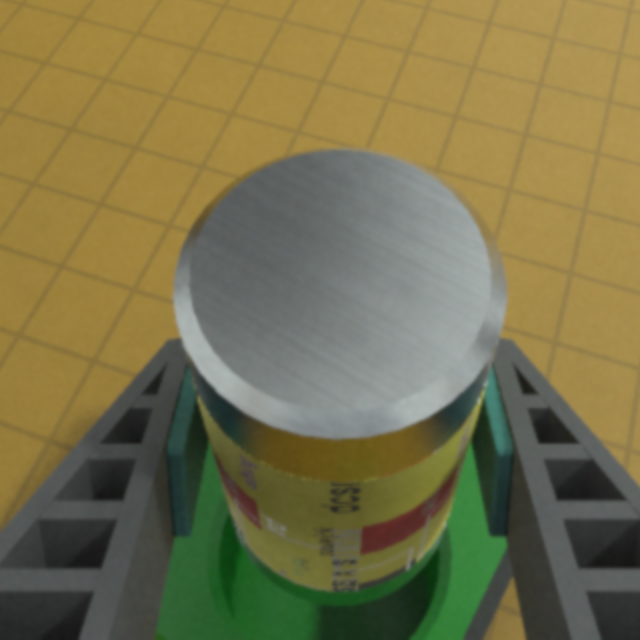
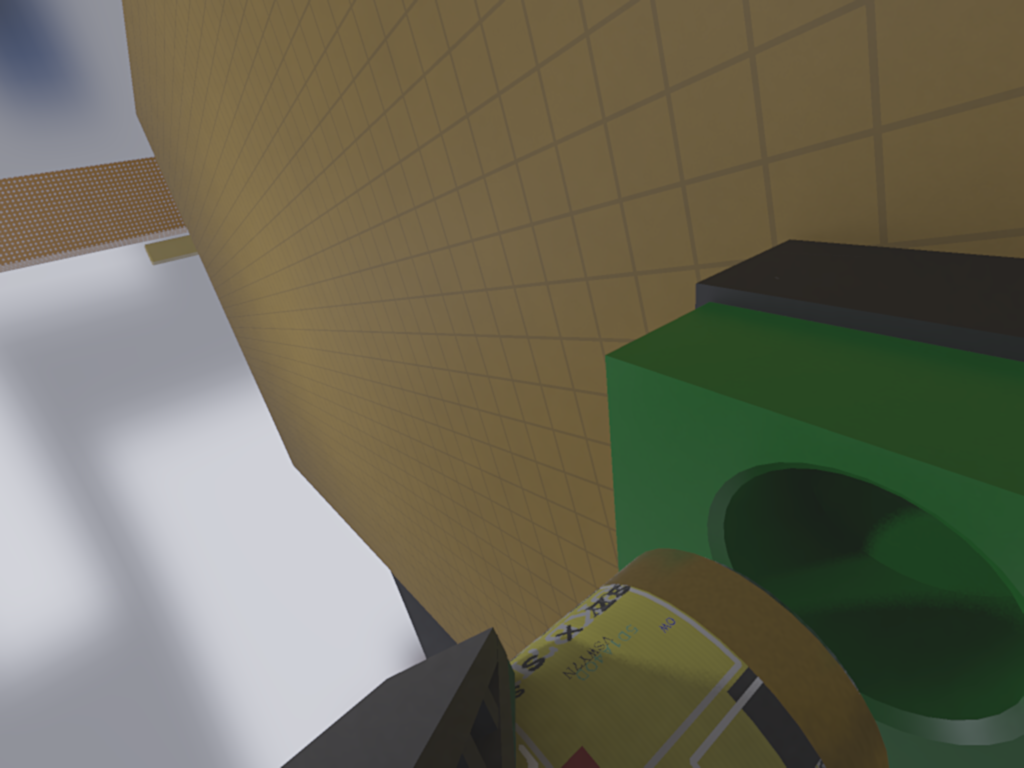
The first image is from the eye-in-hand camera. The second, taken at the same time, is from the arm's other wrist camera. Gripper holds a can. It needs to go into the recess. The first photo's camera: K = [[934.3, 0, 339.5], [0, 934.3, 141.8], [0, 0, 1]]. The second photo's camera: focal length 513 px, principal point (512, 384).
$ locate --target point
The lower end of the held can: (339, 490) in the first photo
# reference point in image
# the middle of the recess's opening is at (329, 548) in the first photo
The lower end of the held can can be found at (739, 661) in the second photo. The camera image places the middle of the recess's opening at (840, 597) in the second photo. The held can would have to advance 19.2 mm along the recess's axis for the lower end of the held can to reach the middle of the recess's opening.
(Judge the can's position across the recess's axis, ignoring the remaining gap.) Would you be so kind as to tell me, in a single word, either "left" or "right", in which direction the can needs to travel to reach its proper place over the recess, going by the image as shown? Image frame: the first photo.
left

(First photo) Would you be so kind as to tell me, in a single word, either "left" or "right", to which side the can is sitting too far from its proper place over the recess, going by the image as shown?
right

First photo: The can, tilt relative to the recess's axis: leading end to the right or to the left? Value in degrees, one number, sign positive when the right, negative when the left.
0

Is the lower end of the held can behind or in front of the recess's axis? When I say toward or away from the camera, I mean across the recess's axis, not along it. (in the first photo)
Behind

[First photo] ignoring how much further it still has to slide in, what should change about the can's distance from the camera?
make it closer
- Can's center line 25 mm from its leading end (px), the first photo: (339, 433)
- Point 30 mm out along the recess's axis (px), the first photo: (327, 493)
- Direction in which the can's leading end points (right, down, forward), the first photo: [0.00, 0.63, 0.78]
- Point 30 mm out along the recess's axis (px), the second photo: (723, 742)
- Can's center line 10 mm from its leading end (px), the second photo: (695, 711)
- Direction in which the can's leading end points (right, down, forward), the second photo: [0.78, -0.38, 0.49]
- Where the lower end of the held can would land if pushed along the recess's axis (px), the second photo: (808, 582)
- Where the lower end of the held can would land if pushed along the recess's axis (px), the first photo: (339, 524)

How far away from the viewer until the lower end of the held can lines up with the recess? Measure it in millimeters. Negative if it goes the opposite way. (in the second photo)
-1.8

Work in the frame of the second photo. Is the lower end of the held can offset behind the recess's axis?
Yes
